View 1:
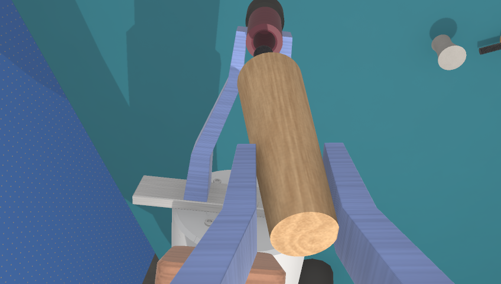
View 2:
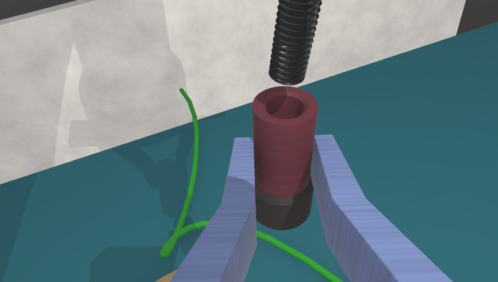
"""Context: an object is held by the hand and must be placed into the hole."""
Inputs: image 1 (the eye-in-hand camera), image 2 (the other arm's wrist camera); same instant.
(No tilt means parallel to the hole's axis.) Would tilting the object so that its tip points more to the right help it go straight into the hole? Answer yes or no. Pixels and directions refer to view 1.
yes

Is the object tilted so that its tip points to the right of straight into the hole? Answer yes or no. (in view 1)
no

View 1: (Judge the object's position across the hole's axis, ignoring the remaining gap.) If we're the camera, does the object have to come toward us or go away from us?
toward us

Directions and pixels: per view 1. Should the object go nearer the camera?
Yes

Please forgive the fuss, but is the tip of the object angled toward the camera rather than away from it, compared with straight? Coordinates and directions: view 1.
Yes

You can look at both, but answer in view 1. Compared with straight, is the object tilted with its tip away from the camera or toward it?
It's tilted with its tip toward the camera.

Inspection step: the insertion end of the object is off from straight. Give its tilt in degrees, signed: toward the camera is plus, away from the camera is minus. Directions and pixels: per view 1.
2.3°
